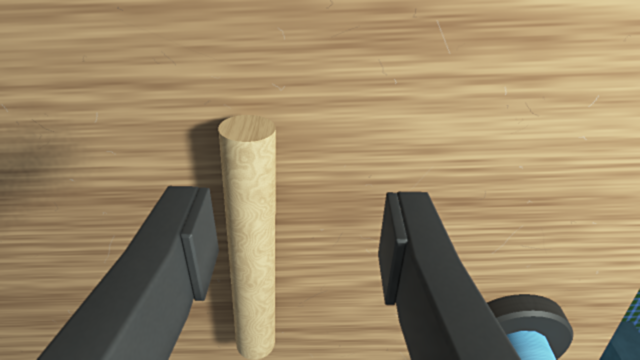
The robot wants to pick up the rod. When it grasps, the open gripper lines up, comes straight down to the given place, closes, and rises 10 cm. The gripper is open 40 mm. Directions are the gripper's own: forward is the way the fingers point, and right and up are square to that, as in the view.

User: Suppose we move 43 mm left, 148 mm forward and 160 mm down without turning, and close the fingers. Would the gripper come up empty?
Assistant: No

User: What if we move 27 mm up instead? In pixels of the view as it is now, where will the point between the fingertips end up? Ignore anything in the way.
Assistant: (297, 122)
